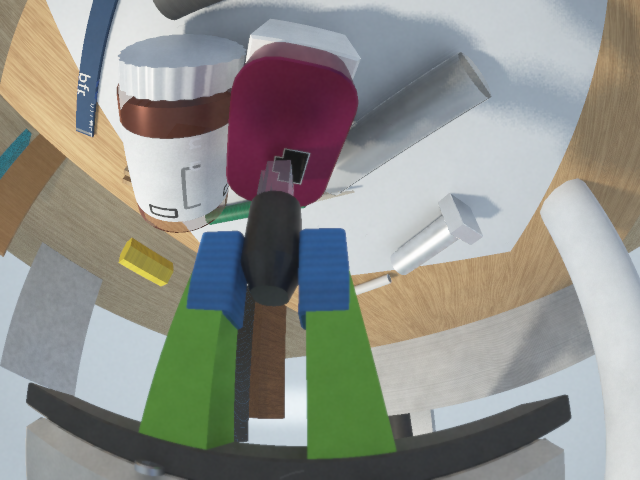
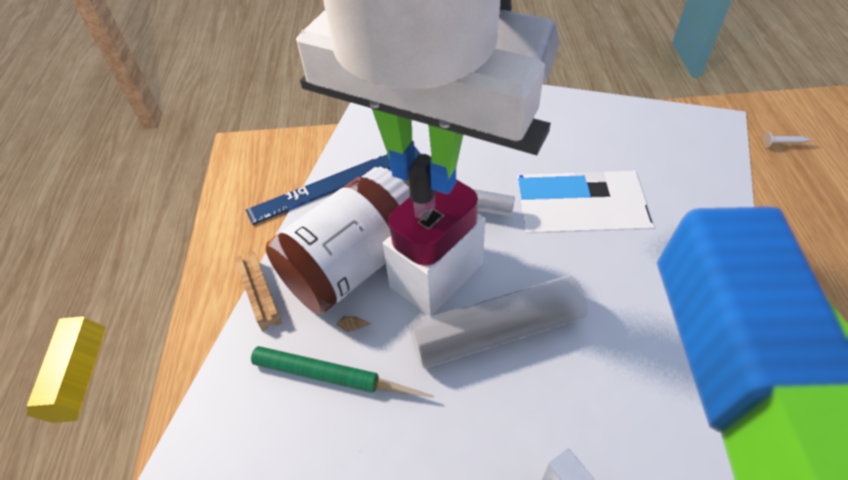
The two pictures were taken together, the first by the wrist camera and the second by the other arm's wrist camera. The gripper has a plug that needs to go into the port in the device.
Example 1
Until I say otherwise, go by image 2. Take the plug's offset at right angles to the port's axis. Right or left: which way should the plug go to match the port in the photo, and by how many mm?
Right, 2.8 mm
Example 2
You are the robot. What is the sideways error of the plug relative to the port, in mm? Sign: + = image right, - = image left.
-2.8 mm
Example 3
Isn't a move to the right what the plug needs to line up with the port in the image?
Yes
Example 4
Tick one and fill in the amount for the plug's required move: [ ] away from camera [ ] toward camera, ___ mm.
Toward camera, 1.7 mm
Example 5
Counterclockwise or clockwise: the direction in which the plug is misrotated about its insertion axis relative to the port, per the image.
counterclockwise
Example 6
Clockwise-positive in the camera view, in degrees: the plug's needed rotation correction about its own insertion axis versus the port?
16°
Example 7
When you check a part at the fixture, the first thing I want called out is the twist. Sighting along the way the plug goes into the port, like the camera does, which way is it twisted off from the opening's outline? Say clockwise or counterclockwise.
counterclockwise
